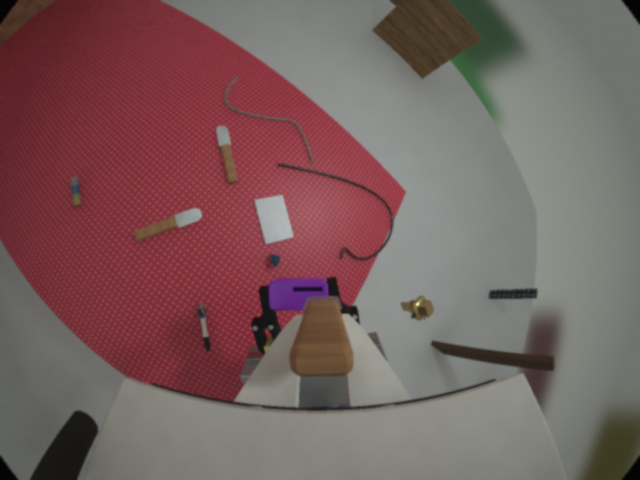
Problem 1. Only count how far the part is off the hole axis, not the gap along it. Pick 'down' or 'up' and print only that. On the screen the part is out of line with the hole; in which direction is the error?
down
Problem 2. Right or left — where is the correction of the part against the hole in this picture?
Left
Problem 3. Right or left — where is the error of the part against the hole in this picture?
Right
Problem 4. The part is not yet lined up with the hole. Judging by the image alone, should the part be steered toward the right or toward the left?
Toward the left
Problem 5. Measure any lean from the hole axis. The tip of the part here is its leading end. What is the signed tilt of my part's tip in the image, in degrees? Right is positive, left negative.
2.1°
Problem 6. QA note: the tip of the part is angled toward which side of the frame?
Right
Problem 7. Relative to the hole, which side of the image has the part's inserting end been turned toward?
Right
